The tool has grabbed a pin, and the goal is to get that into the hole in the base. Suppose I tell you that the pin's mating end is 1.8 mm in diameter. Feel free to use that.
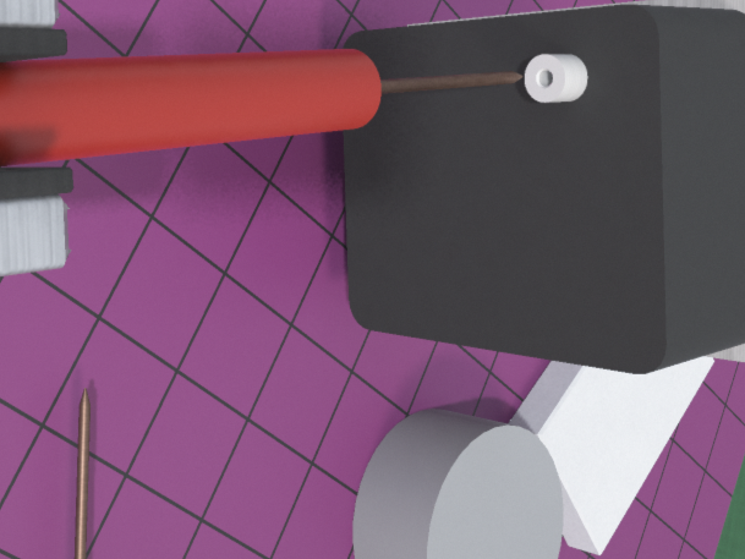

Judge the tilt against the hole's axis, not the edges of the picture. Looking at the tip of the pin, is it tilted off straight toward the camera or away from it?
Away

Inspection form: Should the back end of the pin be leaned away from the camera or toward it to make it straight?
The back end should be leaned 4° away from the camera.

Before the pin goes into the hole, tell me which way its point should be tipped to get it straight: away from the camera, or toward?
Toward

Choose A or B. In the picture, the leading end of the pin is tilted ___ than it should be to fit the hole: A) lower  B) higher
B

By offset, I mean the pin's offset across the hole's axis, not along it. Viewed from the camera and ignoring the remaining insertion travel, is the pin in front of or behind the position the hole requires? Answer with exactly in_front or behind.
behind
